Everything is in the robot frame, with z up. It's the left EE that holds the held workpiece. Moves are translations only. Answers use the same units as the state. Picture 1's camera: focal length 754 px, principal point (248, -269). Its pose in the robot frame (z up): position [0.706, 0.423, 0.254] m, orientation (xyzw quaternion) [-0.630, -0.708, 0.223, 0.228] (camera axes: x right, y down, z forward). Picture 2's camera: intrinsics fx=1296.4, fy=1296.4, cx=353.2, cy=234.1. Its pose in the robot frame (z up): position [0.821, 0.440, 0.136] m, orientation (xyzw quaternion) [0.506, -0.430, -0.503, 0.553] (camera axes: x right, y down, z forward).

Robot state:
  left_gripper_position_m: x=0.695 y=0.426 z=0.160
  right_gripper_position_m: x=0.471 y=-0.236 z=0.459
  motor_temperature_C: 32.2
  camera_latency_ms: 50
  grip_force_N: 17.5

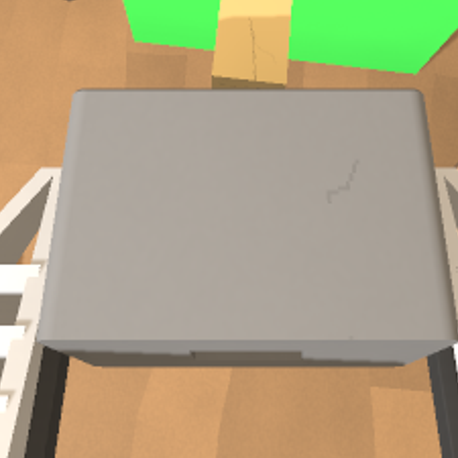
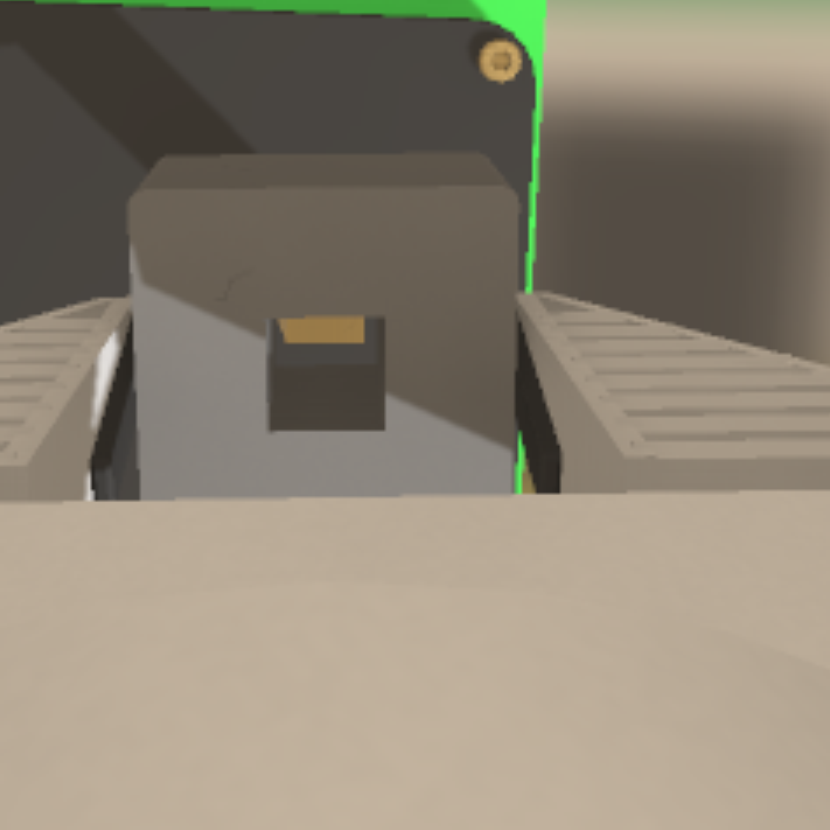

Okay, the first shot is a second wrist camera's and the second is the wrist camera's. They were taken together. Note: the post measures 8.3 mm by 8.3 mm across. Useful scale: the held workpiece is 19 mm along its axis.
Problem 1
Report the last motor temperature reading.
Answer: 32.2 C
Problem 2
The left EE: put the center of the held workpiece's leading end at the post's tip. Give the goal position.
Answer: x=0.690 y=0.425 z=0.160
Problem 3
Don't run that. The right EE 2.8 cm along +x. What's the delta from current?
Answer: x=0.028 y=0.000 z=0.000
